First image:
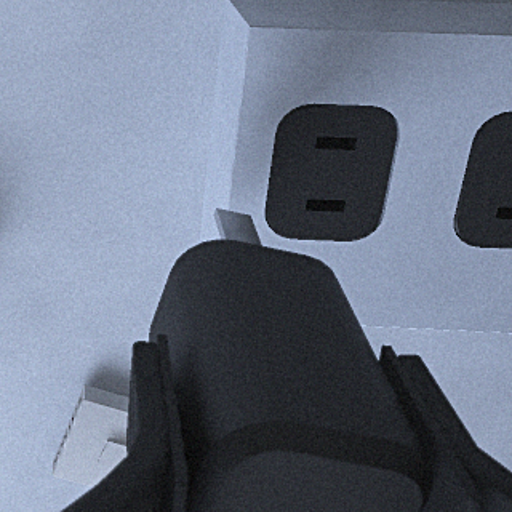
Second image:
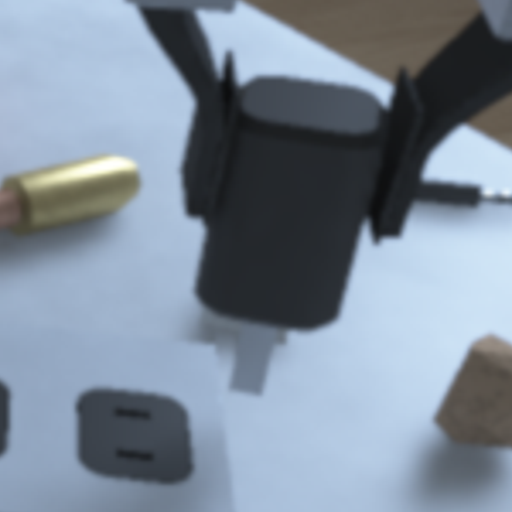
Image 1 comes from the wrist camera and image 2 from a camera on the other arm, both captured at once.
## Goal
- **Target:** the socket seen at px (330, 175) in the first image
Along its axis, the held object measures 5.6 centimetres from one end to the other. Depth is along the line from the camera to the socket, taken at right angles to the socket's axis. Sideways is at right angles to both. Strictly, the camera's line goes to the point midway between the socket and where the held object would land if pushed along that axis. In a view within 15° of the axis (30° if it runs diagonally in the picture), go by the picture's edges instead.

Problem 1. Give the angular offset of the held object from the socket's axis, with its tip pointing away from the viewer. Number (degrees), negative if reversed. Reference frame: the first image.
-4
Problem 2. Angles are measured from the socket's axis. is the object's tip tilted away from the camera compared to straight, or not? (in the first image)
no
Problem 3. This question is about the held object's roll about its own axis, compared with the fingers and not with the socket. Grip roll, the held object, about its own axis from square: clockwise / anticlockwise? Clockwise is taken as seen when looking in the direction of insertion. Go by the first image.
Clockwise
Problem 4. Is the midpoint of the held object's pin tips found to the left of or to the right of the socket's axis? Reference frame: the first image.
Left
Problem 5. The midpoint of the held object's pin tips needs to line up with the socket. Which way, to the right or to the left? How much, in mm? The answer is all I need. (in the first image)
23.0 mm right
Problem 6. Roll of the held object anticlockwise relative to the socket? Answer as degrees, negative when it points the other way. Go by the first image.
-12
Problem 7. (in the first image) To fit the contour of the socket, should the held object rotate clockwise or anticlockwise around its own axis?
Anticlockwise
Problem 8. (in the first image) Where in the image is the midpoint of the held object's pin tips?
(220, 243)
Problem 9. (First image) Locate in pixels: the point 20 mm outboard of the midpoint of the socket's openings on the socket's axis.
(366, 227)
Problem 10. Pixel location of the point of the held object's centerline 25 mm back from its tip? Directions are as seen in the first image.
(248, 338)
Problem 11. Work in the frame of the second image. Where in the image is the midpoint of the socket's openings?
(133, 434)
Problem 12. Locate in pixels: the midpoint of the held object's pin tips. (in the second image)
(248, 375)
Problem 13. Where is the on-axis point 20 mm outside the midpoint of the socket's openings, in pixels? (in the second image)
(152, 352)
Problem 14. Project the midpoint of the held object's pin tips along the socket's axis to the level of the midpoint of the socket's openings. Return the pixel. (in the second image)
(237, 414)
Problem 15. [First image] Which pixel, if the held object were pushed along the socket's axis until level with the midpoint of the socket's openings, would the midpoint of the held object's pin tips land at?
(212, 217)
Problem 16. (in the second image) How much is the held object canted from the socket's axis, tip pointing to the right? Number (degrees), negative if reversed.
2
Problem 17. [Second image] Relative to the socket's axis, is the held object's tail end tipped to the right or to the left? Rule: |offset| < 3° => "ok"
ok
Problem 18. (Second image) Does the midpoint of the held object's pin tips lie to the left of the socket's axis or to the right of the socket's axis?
Right
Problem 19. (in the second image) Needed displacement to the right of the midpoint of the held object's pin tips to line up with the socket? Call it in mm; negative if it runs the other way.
-18.3
